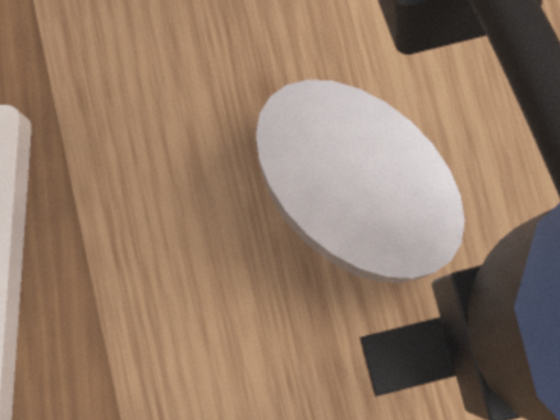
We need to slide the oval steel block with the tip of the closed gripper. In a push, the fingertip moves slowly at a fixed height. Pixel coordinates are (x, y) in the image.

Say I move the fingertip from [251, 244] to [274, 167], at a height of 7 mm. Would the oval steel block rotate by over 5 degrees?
Yes.
